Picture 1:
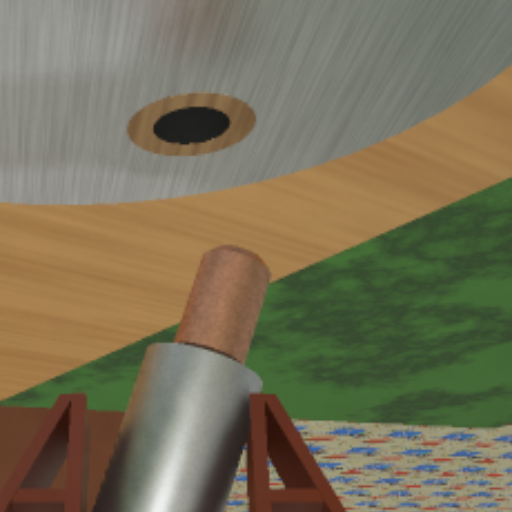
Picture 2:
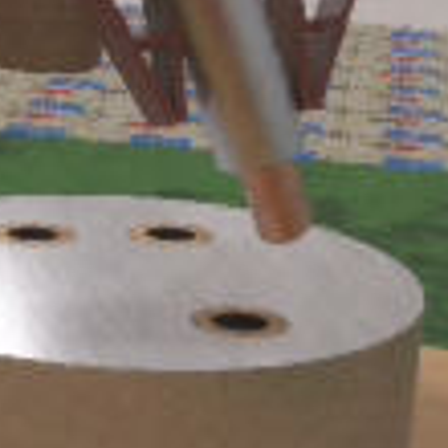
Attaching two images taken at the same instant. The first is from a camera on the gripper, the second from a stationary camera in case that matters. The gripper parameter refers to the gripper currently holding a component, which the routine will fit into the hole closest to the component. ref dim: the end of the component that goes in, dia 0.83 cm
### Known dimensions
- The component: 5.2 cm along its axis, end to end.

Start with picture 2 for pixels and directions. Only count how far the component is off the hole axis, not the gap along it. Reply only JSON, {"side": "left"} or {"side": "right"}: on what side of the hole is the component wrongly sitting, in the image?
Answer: {"side": "right"}
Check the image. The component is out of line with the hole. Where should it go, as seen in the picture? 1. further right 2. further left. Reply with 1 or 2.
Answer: 2
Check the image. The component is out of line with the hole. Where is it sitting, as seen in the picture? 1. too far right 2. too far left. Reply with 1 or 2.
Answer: 1
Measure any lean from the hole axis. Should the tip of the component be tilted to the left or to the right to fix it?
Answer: The tip should be tilted to the left.
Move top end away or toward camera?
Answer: away
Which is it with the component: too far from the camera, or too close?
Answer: Too close to the camera, 2.8 mm.
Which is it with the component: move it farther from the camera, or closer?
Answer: Move it farther from the camera, 2.8 mm.
